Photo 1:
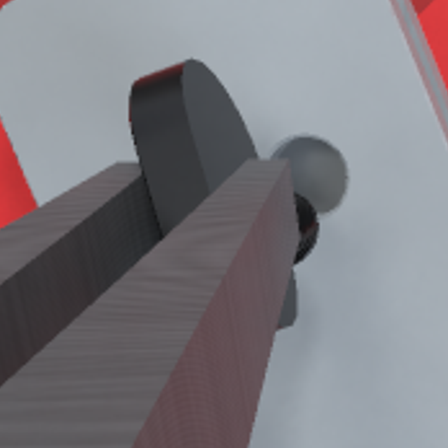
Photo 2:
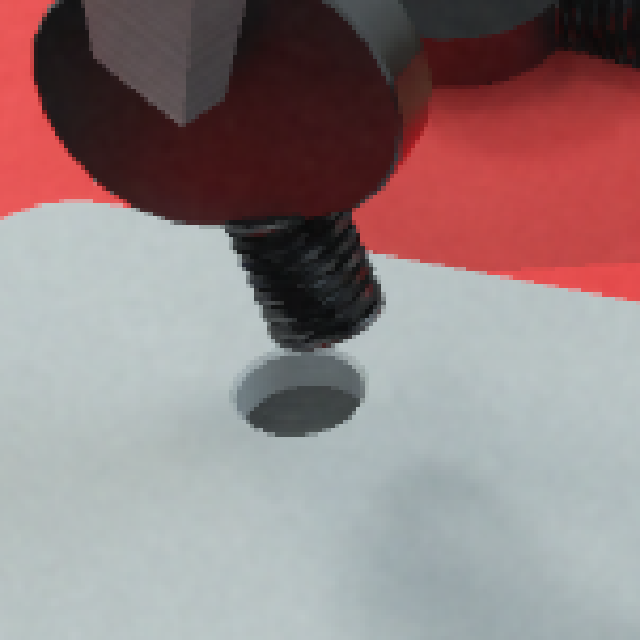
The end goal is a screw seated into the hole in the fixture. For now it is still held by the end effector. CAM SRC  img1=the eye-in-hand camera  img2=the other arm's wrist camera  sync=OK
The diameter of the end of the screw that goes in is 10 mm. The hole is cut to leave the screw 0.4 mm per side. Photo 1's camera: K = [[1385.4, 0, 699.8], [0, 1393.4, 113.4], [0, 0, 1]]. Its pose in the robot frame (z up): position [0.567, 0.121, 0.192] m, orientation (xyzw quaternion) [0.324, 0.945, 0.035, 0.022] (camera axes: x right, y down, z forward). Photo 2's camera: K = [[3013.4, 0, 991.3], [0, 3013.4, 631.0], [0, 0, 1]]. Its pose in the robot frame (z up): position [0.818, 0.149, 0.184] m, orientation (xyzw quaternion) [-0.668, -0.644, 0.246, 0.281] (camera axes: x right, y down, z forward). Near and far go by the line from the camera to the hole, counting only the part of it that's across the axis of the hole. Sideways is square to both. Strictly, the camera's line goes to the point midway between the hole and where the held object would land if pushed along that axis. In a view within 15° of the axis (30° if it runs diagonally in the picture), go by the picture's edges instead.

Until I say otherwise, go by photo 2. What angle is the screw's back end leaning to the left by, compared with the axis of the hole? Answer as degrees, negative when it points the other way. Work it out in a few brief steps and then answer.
Tip at [329, 320]
20 mm back along its center line: [239, 103]
If it were straight, that would be at [297, 120]
The difference has a component of 54.3 px to the left
At about 13.25 px/mm, that's 54.3 / 13.25 = 4.1 mm
Its back end leans asin(4.1 / 20) = 12° that way, so its tip points to the right
So: +12
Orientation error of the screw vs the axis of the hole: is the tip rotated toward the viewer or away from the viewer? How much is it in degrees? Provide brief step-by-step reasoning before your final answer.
If it were straight, the screw would be seen about 50° from end-on
It's seen about 64° from end-on
Its back end leans 64 - 50 = 14° away from the viewer, so its tip points toward the viewer
So: 14° toward
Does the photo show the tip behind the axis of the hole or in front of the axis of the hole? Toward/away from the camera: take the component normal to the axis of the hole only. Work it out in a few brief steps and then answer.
Photo 2: tip at [329, 320], hole at [299, 389]
Photo 1: tip at [281, 230], hole at [305, 178]
Let g be the gap along the axis, d the offset away from photo 2's camera, and s the offset to the right in photo 2
s ≈ 3.3 mm
In photo 2 it looks 5.2 mm out along the axis: 0.76 g + 0.65 d - 0.01 s = 5.2
In photo 1 it looks 5.2 mm out along the axis: 0.32 g - 0.84 d - 0.43 s = 5.2
Solving: g = 10.3 mm, d = -4.0 mm
So: in front
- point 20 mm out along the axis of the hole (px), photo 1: [253, 200]
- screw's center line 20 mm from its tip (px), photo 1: [222, 204]
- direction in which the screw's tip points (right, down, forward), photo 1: [0.03, 0.23, 0.97]
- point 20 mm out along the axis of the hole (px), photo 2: [266, 201]
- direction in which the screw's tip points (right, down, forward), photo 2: [0.22, 0.78, 0.58]
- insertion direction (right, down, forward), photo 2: [-0.03, 0.69, 0.72]
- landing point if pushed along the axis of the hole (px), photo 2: [345, 414]
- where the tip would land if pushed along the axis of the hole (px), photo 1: [306, 217]
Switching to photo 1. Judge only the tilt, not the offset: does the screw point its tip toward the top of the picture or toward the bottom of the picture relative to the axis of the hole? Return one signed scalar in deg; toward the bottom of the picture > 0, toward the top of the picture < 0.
+16
